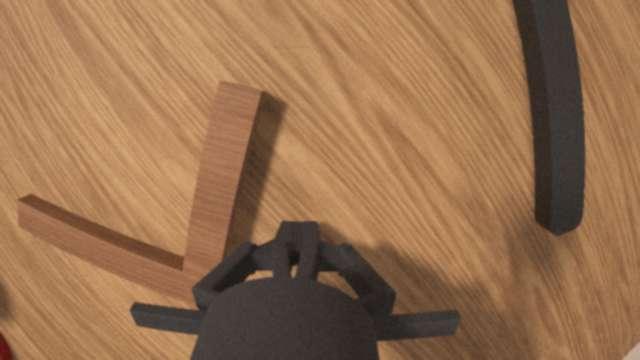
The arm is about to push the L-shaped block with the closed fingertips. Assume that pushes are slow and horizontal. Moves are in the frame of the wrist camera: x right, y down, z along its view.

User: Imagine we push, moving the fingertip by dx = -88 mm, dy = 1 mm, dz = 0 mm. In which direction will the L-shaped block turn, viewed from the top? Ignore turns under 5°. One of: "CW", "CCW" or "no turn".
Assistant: no turn

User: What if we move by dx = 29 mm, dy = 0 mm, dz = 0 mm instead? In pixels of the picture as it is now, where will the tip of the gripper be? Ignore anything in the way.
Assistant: [354, 228]

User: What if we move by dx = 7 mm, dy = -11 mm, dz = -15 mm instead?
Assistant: [312, 210]

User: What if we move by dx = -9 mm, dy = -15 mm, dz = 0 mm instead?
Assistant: [282, 200]
